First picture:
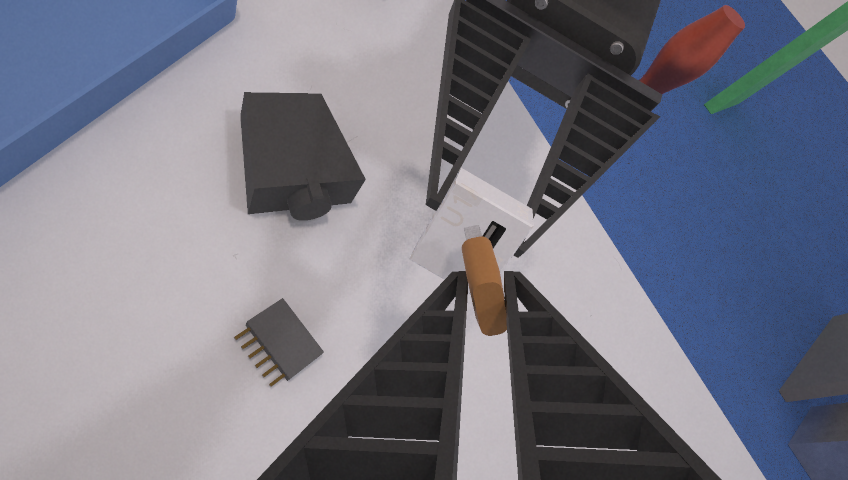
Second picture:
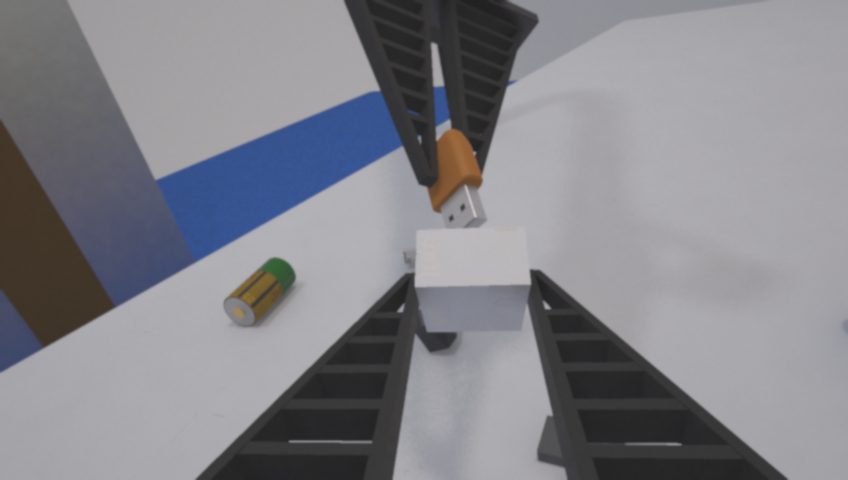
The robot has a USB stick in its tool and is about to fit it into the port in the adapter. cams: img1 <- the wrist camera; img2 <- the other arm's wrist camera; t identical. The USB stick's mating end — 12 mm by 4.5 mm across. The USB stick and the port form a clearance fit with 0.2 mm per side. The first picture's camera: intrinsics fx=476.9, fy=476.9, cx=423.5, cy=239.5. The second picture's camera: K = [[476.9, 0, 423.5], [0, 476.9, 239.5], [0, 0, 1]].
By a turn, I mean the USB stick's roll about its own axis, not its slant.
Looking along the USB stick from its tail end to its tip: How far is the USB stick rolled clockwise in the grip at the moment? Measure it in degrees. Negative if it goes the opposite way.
-9
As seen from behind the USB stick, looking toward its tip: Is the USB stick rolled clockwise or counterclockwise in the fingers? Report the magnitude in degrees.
Counterclockwise, 9 degrees
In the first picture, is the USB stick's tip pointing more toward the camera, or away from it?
Away
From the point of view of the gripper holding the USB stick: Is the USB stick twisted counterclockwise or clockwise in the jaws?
Counterclockwise
